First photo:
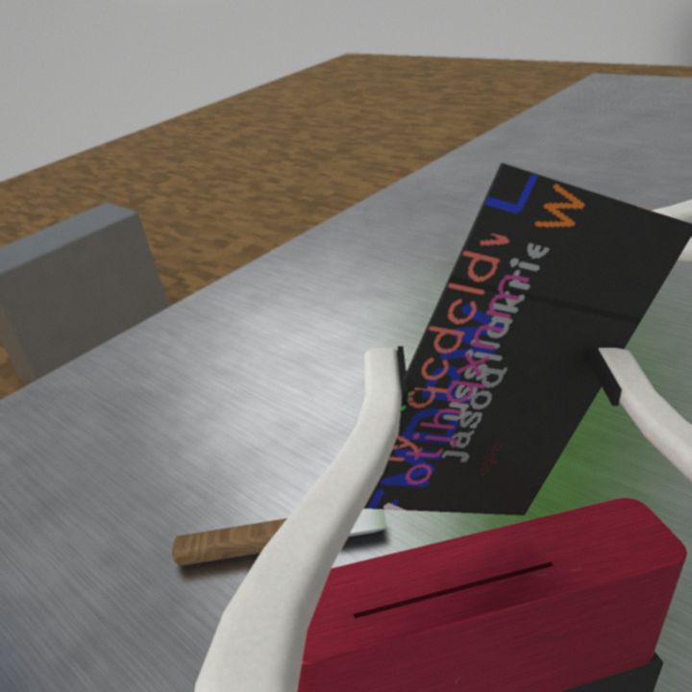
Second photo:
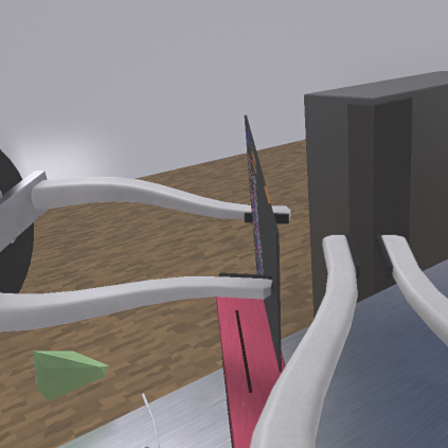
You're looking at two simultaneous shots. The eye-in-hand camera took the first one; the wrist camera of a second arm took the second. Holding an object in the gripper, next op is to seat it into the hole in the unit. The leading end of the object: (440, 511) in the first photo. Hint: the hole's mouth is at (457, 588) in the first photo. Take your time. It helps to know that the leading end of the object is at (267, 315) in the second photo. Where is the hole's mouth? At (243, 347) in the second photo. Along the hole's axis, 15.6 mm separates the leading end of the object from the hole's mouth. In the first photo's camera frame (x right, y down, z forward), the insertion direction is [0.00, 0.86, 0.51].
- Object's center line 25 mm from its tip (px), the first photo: (481, 433)
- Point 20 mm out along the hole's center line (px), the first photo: (463, 531)
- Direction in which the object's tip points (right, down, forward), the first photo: [-0.34, 0.84, 0.42]
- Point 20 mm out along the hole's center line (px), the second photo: (239, 311)
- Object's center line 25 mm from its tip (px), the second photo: (265, 281)
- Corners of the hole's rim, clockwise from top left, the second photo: (235, 311), (238, 311), (252, 390), (248, 391)
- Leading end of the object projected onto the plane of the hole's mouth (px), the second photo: (269, 343)
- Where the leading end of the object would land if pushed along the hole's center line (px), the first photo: (436, 555)

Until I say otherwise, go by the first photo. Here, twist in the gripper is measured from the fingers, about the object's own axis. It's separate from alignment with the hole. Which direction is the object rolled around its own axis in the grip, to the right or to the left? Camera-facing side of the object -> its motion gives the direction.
Right

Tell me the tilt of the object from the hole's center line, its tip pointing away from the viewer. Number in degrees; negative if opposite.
-8

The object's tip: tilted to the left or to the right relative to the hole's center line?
Left

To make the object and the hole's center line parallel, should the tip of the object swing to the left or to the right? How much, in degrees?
19° right

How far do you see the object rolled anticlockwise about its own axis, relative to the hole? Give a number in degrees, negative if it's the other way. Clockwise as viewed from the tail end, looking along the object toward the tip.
1

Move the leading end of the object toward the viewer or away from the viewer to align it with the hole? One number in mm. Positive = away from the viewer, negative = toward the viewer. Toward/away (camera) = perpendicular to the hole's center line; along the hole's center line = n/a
-10.3
